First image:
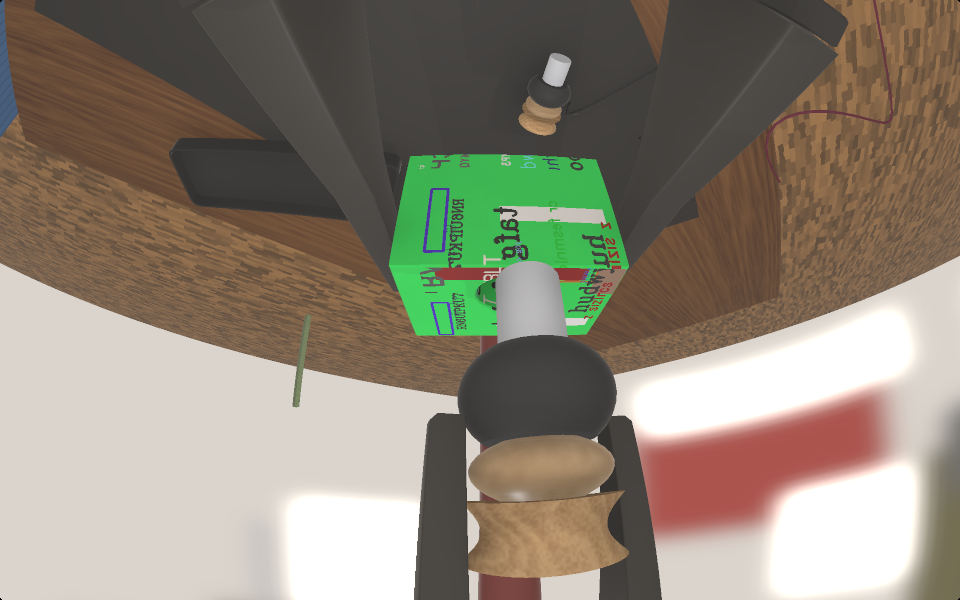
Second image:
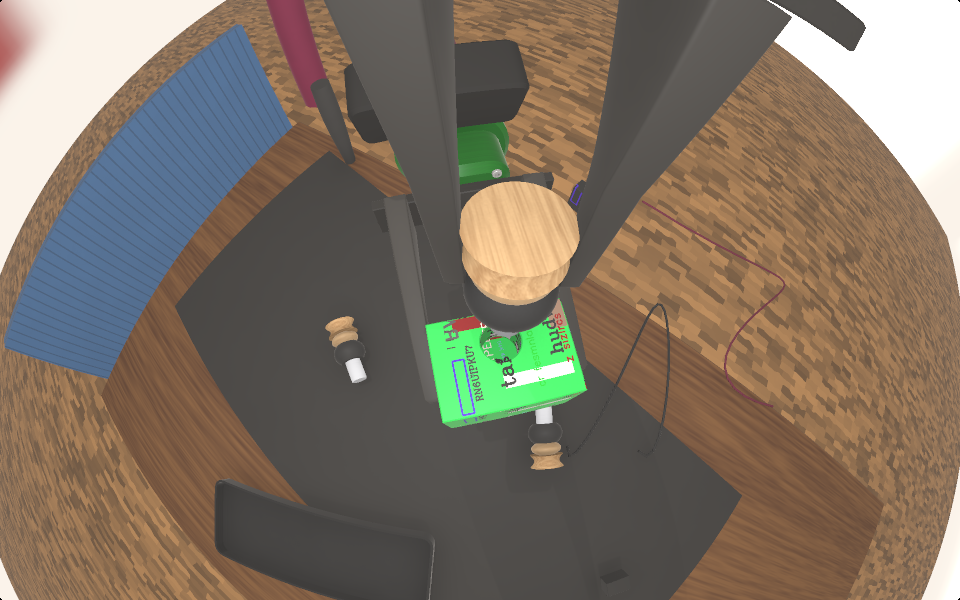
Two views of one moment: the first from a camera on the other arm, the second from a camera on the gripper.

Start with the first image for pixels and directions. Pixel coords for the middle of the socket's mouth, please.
(508, 294)
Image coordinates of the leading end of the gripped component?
(527, 279)
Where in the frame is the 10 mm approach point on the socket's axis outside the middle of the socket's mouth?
(509, 331)
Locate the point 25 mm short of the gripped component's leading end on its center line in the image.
(536, 382)
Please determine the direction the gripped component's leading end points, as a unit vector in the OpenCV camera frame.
[-0.01, -0.85, 0.52]
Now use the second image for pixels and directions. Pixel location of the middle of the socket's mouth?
(501, 340)
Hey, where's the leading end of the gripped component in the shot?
(506, 319)
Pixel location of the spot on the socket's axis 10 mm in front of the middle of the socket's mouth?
(502, 332)
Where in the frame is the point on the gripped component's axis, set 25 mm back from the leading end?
(510, 290)
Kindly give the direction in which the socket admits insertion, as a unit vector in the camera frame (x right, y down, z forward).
[0.01, 0.40, 0.92]
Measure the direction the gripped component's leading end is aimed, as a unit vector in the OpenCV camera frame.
[0.01, 0.44, 0.90]
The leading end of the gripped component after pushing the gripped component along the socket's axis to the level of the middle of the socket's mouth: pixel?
(505, 320)
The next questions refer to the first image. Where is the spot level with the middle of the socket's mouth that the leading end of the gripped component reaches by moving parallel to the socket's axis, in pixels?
(527, 277)
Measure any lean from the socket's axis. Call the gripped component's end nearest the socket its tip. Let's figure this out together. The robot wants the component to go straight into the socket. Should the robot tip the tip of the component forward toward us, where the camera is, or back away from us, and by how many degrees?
Forward toward us, 2 degrees.
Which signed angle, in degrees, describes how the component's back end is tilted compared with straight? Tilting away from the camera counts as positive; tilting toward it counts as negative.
-2°
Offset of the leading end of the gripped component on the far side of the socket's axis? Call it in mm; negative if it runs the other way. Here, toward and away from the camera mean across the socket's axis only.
-7
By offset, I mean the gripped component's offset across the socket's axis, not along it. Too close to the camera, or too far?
Too close.
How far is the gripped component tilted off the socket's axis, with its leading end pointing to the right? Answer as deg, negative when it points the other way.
-1
